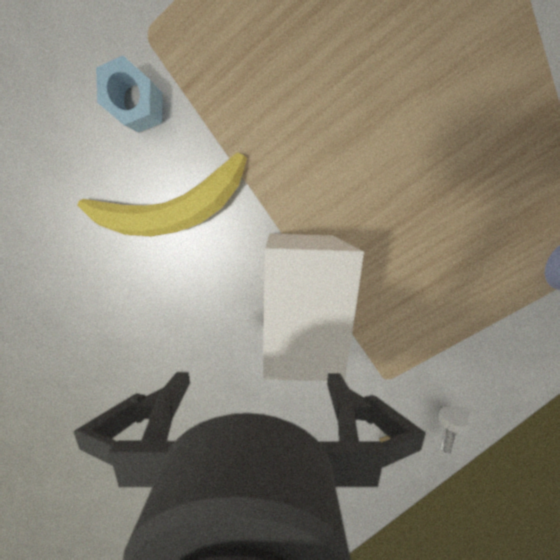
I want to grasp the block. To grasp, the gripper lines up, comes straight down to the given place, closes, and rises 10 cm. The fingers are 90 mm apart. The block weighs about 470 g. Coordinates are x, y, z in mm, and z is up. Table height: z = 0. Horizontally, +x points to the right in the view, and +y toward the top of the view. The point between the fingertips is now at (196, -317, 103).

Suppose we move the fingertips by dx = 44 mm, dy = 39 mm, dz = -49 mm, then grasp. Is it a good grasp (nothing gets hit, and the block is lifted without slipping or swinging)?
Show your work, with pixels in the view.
Open fingertips: (260, 294) and (371, 296)
Their height above the table: 54 mm
Way in: clear.
The fingers overlap it by 31 mm from their tips.
Width at the pads: 63 mm
Once gripped, the pads press on it head-on.
Weight: about 470 g
Center of mass: (302, 298), 8 mm horizontally from the middle of where it's gripped
The pads can hold that.
Answer: Yes
